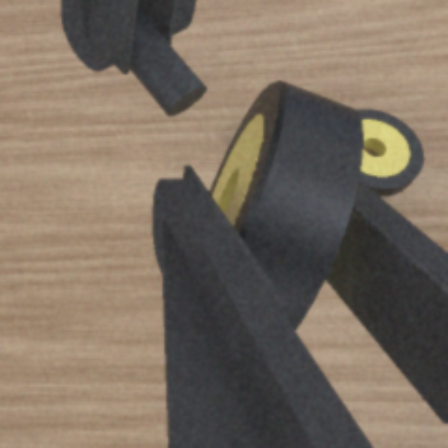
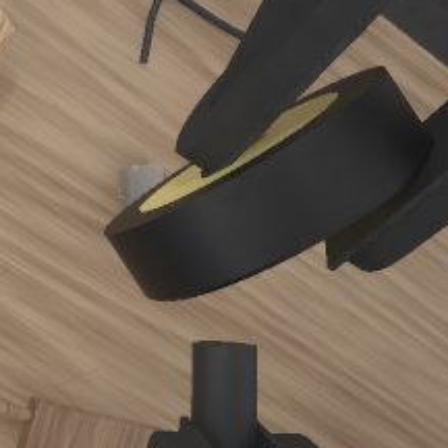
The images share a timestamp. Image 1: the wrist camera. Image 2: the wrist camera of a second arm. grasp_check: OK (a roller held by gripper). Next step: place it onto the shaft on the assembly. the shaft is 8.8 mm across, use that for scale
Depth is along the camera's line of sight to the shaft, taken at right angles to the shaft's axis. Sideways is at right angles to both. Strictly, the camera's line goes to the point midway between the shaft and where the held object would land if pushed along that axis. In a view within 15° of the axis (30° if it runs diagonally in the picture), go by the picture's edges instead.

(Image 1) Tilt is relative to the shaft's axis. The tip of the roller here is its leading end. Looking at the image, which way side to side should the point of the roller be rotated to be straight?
Right
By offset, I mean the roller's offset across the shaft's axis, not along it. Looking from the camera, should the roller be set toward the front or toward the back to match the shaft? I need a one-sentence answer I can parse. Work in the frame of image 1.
It should be set toward the back.
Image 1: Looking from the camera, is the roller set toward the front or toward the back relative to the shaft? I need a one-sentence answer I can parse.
It is set toward the front.
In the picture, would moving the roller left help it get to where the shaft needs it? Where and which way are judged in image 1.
No
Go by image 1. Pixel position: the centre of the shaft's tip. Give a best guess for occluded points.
(187, 101)
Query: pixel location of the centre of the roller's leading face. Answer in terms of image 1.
(226, 197)
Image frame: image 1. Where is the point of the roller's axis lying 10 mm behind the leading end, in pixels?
(287, 223)
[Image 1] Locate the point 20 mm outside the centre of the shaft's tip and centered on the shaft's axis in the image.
(264, 193)
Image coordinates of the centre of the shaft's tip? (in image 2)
(224, 344)
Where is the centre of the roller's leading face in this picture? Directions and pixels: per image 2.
(279, 222)
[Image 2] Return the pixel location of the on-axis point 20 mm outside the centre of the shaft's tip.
(225, 205)
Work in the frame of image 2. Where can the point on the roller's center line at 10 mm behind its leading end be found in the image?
(240, 164)
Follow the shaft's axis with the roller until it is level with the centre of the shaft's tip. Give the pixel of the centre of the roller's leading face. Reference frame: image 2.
(278, 346)
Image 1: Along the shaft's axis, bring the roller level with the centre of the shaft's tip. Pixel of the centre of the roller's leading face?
(159, 113)
